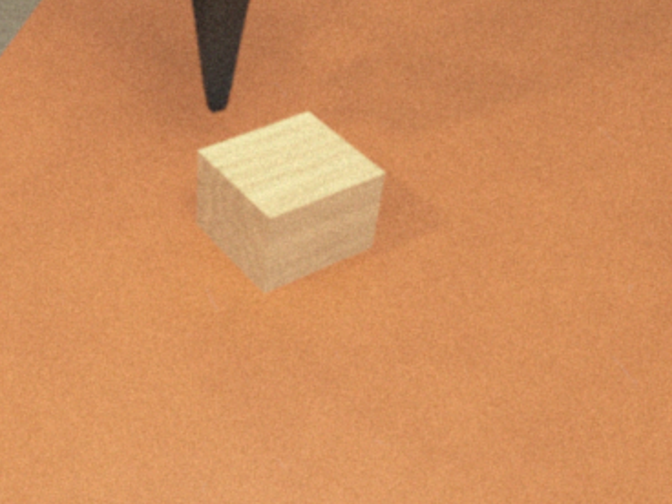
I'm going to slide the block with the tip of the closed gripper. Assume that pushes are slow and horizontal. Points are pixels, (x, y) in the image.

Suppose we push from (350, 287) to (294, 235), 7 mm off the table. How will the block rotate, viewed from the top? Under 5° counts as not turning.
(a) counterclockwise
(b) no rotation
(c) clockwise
b
